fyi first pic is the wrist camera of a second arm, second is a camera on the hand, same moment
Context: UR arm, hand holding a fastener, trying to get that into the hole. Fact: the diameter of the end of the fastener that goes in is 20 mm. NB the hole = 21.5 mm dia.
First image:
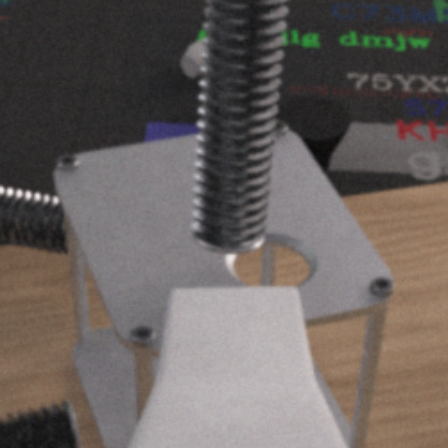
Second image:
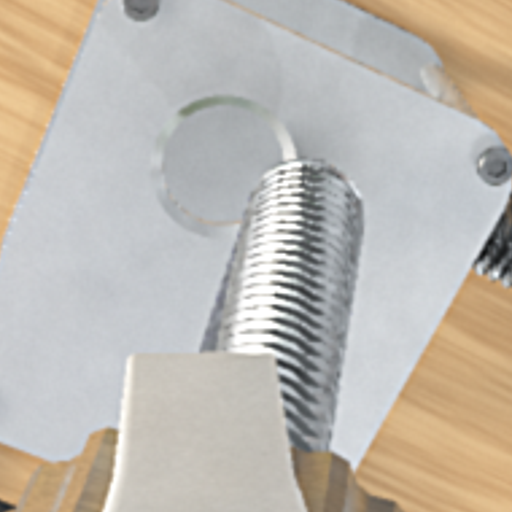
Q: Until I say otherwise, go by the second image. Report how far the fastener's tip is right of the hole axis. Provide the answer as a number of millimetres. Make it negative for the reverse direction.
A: 13
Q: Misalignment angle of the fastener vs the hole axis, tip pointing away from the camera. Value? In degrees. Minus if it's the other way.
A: -4
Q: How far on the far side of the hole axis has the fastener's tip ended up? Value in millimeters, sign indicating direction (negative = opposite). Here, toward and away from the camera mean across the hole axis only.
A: 6
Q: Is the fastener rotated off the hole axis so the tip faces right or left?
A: Right
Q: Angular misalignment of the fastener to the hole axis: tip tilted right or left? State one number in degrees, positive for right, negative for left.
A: 11
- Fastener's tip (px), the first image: (227, 238)
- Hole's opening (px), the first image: (271, 261)
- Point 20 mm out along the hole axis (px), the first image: (275, 201)
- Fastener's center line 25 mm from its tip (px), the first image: (235, 148)
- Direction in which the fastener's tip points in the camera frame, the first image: [-0.08, 0.80, 0.59]
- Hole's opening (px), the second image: (223, 169)
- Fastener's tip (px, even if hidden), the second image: (306, 211)
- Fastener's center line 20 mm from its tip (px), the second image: (294, 264)
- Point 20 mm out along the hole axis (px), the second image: (226, 204)
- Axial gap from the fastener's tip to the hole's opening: 12 mm
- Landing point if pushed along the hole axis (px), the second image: (301, 189)
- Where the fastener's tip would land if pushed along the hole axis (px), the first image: (226, 275)
